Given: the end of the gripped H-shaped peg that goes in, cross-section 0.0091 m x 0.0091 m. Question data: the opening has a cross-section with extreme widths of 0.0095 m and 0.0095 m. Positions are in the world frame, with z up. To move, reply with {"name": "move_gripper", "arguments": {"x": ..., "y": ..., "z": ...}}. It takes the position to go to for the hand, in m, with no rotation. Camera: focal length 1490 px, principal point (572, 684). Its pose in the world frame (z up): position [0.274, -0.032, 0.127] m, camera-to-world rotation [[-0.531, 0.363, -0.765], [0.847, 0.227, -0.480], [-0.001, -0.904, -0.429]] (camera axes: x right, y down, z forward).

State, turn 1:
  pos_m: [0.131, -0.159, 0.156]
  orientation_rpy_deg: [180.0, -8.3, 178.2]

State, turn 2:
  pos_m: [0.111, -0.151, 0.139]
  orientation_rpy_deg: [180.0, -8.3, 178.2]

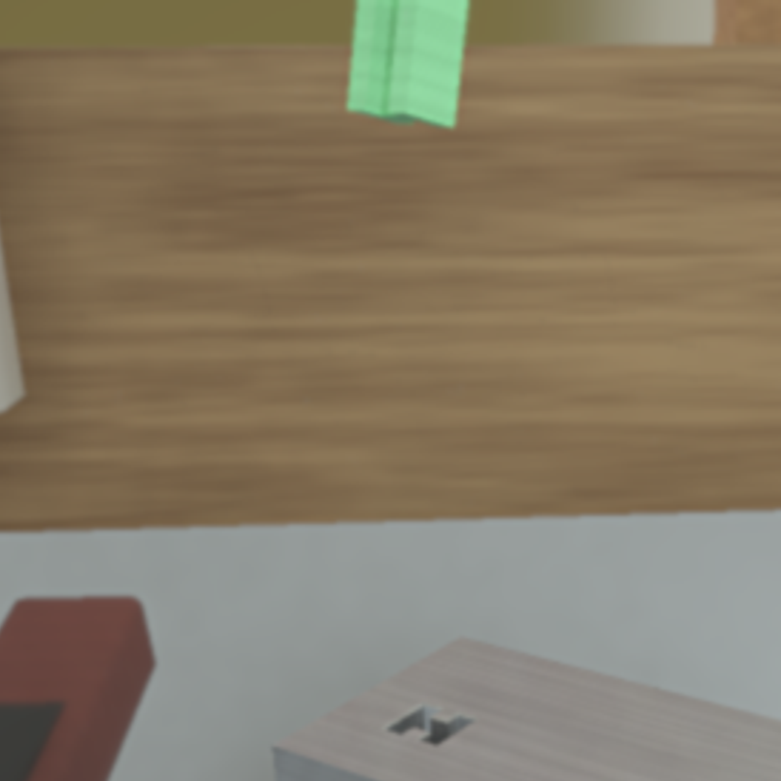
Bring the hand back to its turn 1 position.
{"name": "move_gripper", "arguments": {"x": 0.131, "y": -0.159, "z": 0.156}}
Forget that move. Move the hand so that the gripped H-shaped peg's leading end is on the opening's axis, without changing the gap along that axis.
{"name": "move_gripper", "arguments": {"x": 0.111, "y": -0.151, "z": 0.139}}
